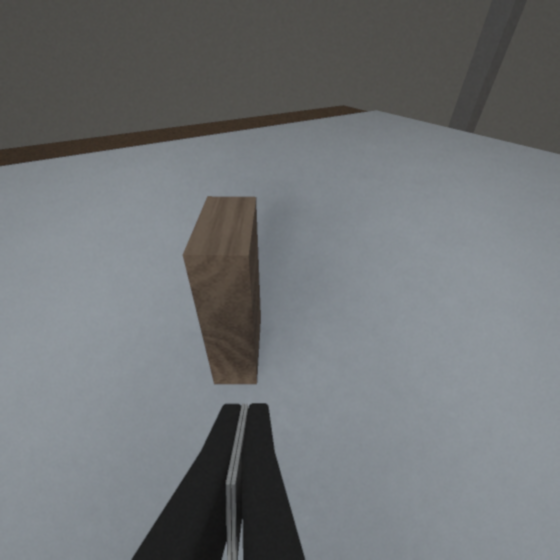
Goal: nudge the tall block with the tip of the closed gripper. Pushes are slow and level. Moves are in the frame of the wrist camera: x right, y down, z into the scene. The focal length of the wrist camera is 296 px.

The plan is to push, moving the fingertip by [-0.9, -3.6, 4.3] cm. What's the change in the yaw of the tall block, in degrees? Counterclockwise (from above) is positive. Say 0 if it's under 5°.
0
